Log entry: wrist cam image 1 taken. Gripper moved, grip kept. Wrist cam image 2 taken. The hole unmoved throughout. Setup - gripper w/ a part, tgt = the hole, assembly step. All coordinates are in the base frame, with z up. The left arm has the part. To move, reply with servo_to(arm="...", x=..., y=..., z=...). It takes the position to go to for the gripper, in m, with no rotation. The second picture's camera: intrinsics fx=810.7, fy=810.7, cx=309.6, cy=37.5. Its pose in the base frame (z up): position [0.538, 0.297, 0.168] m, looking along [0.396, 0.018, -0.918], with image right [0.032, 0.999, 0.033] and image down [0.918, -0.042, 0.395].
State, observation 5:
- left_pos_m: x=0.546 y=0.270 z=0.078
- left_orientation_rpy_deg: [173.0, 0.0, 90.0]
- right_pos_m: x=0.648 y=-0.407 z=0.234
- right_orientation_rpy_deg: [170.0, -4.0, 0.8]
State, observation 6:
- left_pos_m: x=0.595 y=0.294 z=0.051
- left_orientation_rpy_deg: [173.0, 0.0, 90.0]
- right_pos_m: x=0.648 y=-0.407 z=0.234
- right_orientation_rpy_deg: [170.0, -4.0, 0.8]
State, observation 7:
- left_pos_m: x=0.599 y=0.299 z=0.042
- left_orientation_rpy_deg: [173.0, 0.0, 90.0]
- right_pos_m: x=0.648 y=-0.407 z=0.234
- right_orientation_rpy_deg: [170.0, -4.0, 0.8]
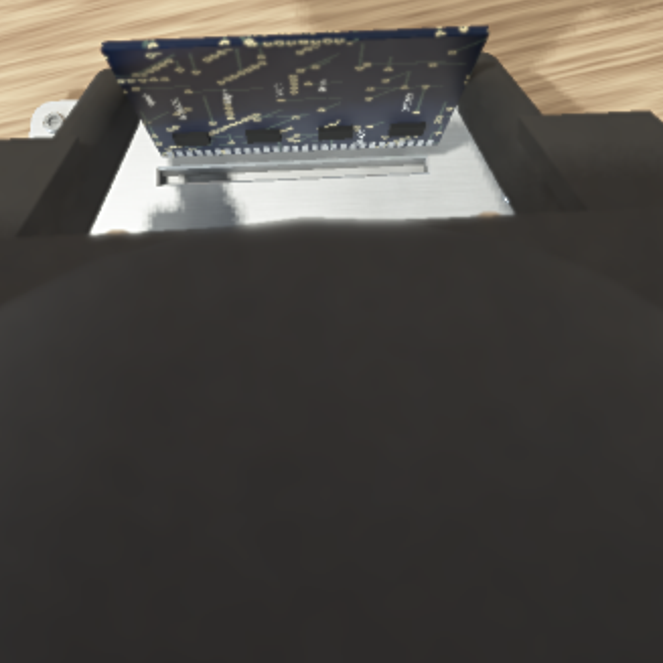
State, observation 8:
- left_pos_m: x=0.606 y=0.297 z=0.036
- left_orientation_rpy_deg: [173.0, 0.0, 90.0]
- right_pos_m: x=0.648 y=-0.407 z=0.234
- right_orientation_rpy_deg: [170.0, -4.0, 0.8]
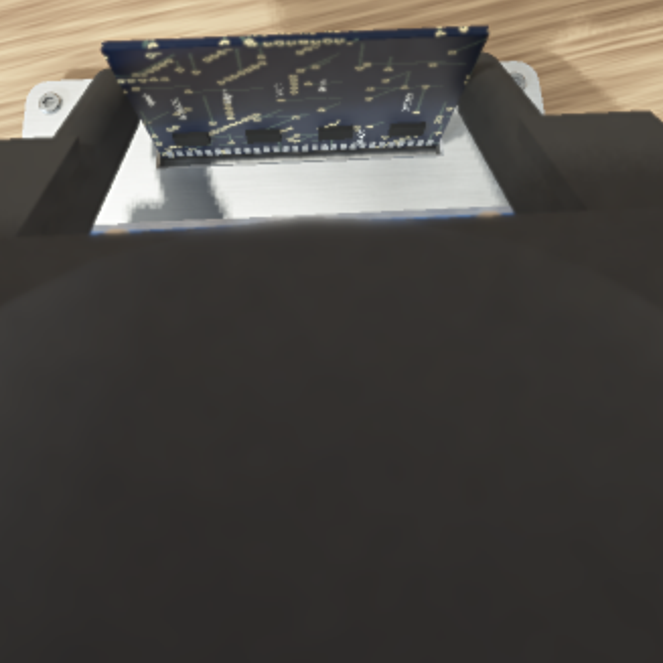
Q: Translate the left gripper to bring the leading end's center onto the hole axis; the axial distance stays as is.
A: servo_to(arm="left", x=0.606, y=0.297, z=0.036)

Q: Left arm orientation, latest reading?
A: [173.0, 0.0, 90.0]

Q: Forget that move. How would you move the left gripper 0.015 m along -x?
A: servo_to(arm="left", x=0.591, y=0.297, z=0.036)
